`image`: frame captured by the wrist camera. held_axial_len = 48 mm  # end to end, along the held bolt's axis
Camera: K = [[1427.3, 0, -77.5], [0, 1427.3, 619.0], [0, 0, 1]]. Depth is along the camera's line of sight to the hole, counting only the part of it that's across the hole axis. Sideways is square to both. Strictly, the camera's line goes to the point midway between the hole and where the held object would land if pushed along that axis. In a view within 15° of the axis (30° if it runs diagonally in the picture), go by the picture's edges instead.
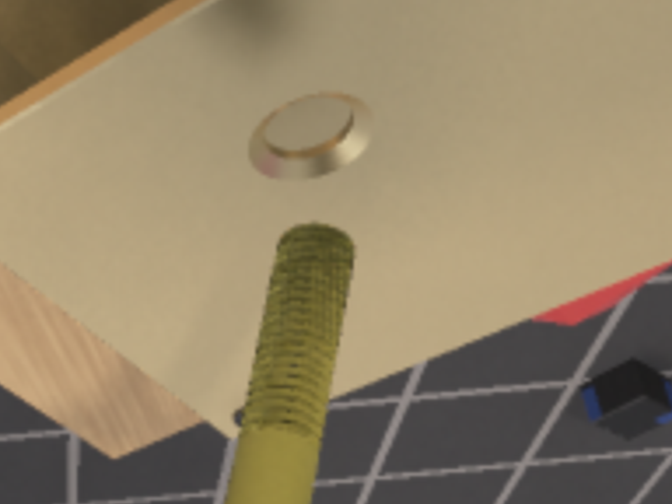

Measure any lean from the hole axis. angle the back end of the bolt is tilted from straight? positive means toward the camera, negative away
+7°
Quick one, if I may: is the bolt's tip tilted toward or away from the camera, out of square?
Away
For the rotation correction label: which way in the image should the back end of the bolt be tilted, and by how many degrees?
Right, 17°
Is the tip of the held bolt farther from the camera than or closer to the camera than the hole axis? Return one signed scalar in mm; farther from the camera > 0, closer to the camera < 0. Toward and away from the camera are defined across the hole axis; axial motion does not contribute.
-2.0
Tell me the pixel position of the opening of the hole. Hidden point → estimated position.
(310, 138)
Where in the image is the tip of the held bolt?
(316, 247)
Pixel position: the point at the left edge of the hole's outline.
(266, 152)
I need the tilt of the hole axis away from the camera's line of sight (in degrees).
51
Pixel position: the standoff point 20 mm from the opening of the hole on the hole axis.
(344, 293)
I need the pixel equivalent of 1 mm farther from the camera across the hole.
6.1
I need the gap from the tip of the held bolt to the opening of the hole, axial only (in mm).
15.1
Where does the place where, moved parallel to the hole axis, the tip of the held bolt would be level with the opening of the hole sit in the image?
(291, 131)
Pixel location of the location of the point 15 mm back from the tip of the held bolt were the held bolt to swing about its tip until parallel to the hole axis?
(342, 371)
